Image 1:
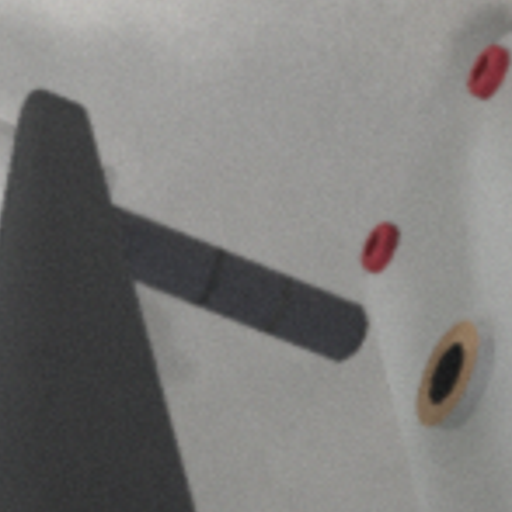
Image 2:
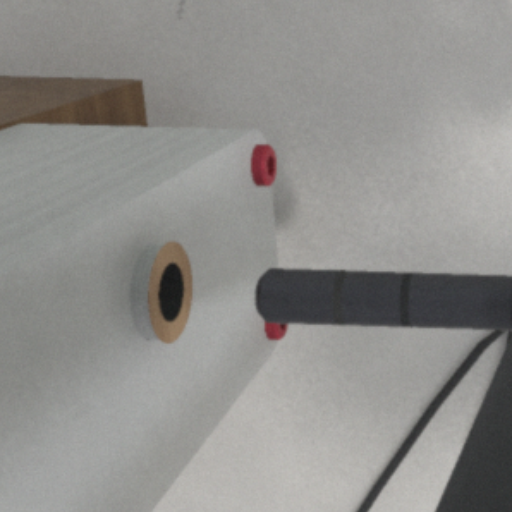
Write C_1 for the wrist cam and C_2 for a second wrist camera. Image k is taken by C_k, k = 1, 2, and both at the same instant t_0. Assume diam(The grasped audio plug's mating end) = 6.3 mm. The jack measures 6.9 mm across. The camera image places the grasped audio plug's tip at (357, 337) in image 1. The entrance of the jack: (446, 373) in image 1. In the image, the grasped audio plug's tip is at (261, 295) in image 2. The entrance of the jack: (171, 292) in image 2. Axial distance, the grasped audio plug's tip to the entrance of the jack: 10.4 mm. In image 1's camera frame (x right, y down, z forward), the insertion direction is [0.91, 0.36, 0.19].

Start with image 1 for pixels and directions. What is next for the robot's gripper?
It's lined up and straight, so guide it straight in.
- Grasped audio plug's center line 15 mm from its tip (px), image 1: (224, 283)
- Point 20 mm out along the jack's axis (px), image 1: (271, 303)
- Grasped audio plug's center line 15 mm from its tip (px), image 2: (391, 299)
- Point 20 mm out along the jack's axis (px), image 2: (345, 296)
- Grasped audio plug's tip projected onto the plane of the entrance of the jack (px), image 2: (171, 293)
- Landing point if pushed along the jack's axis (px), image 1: (447, 373)
